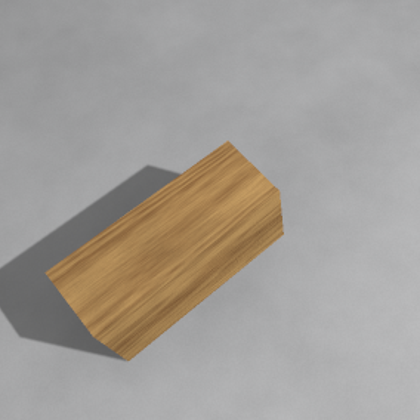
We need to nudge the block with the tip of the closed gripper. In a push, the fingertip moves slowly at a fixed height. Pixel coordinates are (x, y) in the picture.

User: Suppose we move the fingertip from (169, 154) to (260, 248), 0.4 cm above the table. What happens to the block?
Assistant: It slides, and turns clockwise by about 45° (seen from above).
